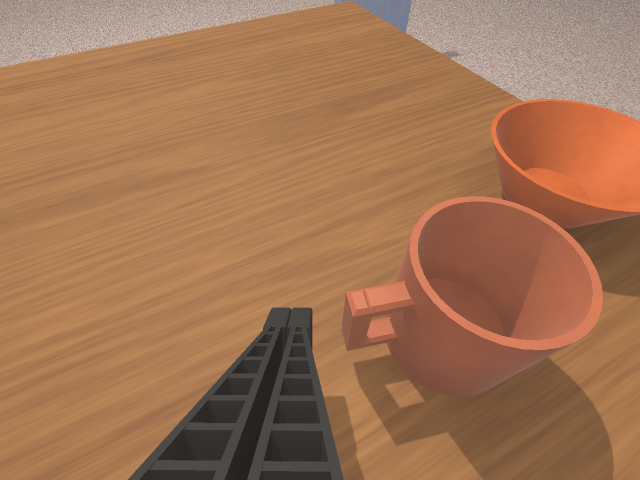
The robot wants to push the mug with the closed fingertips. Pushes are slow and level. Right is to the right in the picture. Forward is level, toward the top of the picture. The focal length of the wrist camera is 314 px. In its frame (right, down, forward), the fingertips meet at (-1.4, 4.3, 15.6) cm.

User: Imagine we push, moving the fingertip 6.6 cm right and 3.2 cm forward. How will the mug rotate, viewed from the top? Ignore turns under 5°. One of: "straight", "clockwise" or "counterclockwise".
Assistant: clockwise

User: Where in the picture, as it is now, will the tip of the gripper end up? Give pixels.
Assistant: (413, 271)

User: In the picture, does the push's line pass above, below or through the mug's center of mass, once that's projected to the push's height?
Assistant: Above it

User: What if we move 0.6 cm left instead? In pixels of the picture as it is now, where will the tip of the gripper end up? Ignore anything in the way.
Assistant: (278, 327)

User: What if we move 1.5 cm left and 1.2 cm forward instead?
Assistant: (265, 304)

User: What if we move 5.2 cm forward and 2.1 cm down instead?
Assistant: (298, 262)

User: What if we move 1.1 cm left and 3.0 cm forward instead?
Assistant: (275, 274)
